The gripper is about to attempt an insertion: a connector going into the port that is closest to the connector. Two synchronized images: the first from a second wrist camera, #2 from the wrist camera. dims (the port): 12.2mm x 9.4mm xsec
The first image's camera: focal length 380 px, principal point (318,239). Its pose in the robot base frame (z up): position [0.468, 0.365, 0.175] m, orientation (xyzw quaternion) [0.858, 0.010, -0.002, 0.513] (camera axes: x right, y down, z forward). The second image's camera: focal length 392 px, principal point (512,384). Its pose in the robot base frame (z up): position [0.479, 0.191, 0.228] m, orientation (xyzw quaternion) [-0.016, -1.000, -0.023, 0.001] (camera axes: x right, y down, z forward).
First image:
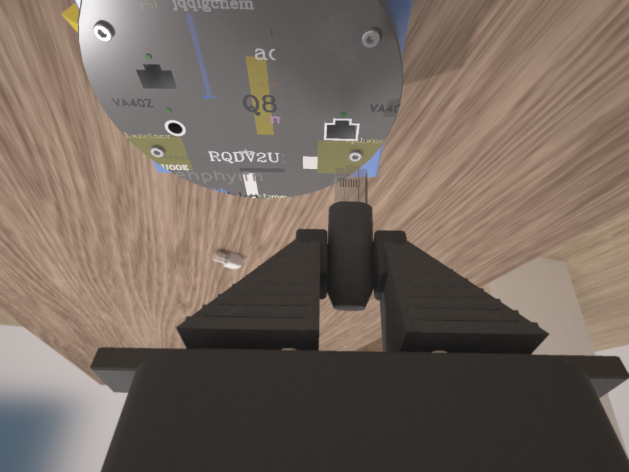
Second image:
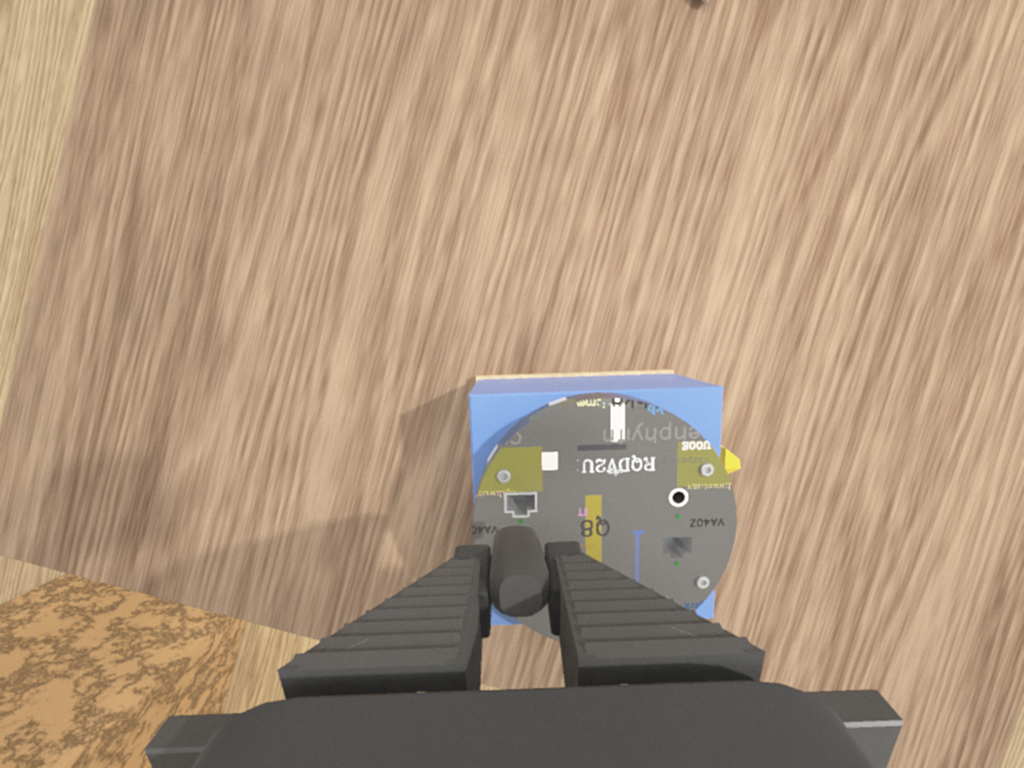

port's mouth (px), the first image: (341,131)
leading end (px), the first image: (350,173)
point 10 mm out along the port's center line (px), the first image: (341,149)
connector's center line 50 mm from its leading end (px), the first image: (349,308)
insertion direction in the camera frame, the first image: [0.01, -0.83, 0.55]
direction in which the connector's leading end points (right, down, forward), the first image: [0.04, -0.93, 0.35]
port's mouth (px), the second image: (520,502)
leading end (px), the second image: (514,534)
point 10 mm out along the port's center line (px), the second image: (521,513)
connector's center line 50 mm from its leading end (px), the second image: (520,596)
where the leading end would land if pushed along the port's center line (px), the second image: (514,505)
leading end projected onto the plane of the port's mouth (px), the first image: (348,129)
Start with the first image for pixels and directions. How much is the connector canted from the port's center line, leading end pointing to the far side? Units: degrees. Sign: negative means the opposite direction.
-12
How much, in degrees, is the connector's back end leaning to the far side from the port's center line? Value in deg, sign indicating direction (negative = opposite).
12
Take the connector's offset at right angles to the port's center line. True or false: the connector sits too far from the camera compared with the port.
False
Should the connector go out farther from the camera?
Yes
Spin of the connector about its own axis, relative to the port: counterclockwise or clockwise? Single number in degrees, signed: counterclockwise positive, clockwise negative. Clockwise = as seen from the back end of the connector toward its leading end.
0
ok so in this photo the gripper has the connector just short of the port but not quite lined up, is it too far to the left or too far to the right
too far to the right
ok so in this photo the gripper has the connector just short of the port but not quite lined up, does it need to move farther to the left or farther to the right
farther to the left
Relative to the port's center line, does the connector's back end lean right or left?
left
